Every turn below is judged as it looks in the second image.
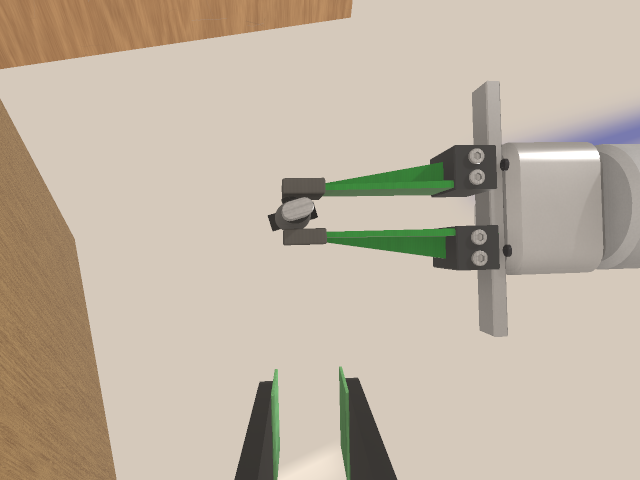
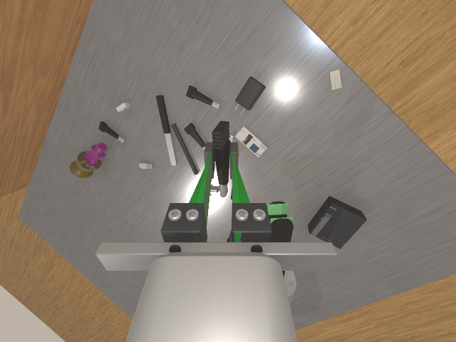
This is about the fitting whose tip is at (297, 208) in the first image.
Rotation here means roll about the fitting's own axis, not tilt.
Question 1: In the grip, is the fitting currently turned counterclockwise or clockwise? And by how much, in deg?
16° clockwise
